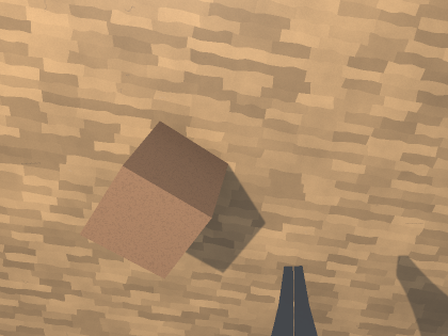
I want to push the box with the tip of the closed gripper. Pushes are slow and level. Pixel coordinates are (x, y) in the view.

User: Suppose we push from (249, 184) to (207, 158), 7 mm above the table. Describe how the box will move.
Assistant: It slides, and turns counterclockwise by about 35° (seen from above).
